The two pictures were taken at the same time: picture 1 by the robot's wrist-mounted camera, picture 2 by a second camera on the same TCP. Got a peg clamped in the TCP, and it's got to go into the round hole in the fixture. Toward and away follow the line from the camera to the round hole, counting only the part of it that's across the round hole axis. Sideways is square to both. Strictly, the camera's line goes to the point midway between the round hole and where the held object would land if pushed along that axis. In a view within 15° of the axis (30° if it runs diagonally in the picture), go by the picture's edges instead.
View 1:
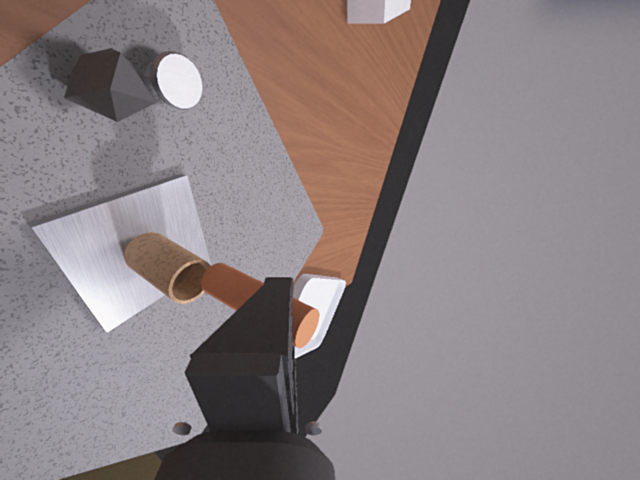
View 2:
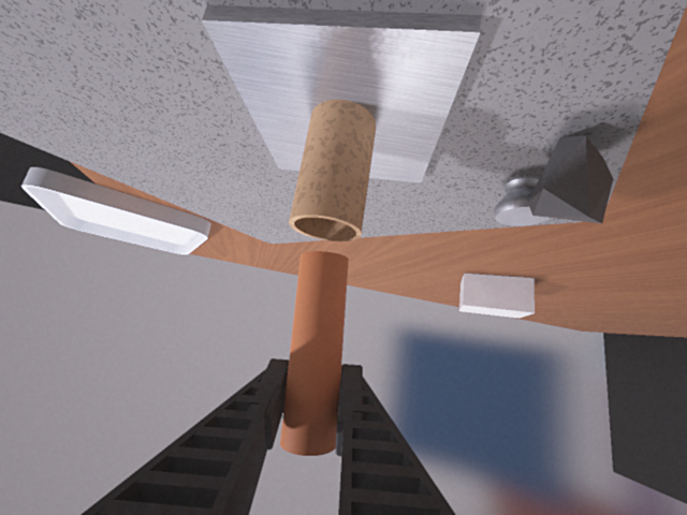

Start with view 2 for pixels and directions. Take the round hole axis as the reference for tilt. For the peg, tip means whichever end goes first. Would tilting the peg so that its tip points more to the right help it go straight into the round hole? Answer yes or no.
yes

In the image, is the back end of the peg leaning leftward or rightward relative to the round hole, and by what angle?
Rightward, 4°

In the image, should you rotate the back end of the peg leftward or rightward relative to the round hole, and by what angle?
Leftward, 4°

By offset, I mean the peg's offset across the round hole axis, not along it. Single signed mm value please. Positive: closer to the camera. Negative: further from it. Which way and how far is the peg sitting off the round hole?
-10

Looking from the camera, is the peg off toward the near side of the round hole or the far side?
Far side

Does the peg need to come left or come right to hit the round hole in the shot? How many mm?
Left, 2 mm
